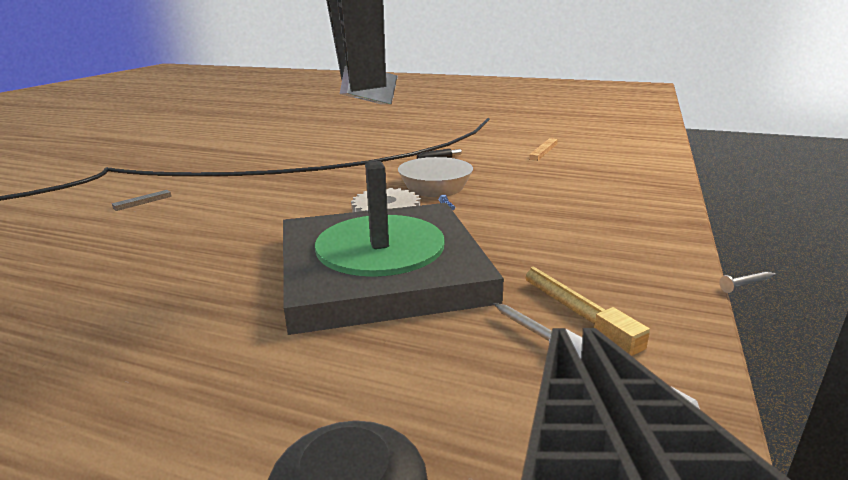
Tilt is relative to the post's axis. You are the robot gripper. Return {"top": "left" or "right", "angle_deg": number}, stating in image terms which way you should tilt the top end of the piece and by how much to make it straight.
{"top": "left", "angle_deg": 15.1}

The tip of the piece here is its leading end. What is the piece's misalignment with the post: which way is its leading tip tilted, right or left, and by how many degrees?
Left, 15.1 degrees

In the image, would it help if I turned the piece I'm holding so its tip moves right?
Yes

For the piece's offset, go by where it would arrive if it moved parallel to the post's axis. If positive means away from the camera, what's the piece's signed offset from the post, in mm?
+14.3 mm

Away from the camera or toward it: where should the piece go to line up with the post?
Toward it

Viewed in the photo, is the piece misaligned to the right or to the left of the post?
Left

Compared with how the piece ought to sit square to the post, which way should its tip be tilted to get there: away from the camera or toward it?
Away from the camera

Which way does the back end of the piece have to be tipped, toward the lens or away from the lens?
Toward the lens
